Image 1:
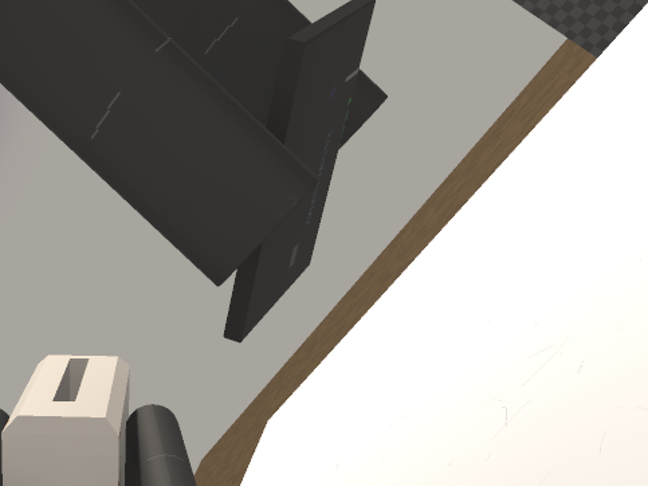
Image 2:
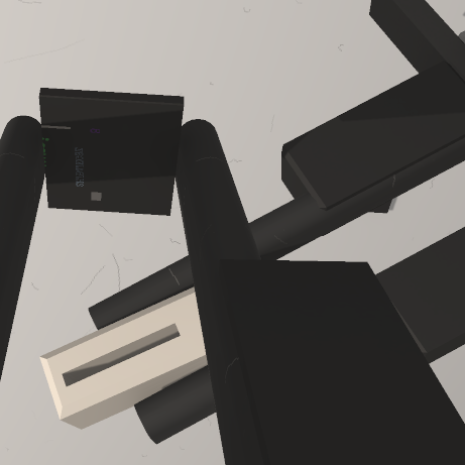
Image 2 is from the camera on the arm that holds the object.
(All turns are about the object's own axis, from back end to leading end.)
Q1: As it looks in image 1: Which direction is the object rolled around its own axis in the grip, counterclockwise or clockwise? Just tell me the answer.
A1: Clockwise
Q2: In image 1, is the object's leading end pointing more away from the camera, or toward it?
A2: Away
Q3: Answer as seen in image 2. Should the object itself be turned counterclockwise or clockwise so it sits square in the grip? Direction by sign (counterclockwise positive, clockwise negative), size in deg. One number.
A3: 3
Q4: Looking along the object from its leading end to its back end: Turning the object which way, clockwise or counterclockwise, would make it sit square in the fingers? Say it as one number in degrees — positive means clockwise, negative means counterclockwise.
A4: 3
